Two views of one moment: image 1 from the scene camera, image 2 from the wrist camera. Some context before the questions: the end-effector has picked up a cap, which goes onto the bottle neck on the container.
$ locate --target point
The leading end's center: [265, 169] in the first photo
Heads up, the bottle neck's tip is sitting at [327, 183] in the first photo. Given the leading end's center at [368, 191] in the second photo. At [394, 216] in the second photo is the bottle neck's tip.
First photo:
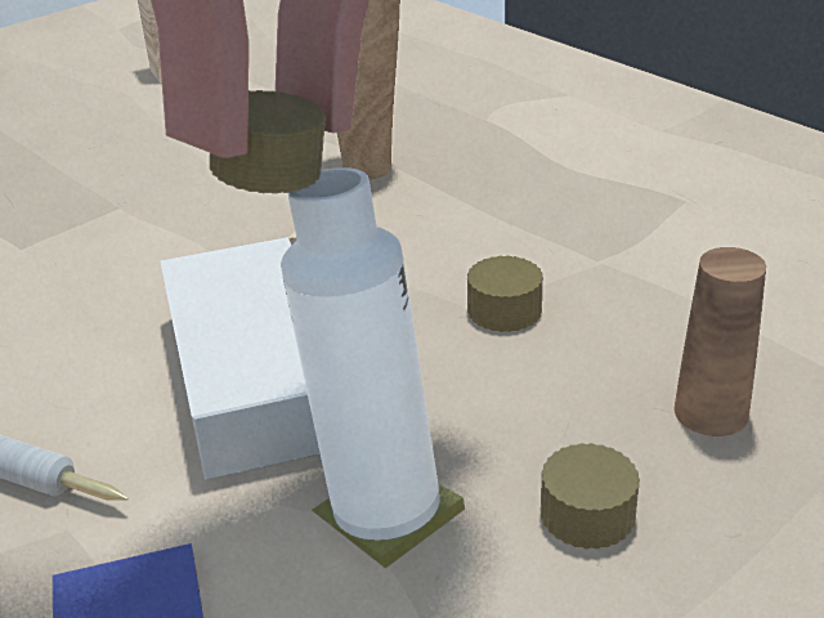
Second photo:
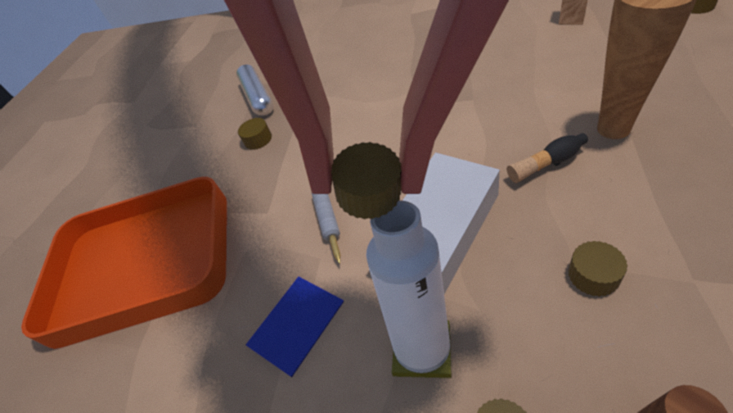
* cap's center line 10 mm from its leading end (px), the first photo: [267, 128]
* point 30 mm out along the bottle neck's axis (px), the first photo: [304, 58]
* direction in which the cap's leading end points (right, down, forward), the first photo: [-0.12, 0.85, 0.52]
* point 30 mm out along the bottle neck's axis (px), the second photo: [381, 152]
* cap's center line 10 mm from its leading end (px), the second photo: [366, 175]
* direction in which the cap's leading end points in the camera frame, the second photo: [0.06, 0.57, 0.82]
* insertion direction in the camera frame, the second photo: [0.19, 0.72, 0.66]
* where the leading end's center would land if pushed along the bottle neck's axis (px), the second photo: [370, 202]
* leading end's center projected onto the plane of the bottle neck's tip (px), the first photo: [270, 191]
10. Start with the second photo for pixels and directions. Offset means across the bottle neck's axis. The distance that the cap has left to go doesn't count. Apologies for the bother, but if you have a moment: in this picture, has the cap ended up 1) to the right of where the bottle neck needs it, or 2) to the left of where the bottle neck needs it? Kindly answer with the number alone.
2
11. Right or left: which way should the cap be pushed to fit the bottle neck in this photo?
It should be pushed to the right.
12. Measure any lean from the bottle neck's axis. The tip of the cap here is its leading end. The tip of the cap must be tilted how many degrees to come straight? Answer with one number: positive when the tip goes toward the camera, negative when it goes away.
+13°
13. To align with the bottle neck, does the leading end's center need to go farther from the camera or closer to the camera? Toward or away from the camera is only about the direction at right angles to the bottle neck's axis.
closer
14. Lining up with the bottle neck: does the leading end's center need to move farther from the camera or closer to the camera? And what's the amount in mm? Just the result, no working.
11.2 mm closer
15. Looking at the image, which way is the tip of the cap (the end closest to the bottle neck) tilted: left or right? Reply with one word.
left
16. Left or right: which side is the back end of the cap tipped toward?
Right
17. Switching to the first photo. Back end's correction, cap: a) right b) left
b
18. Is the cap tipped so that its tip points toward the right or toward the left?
Its tip points toward the left.
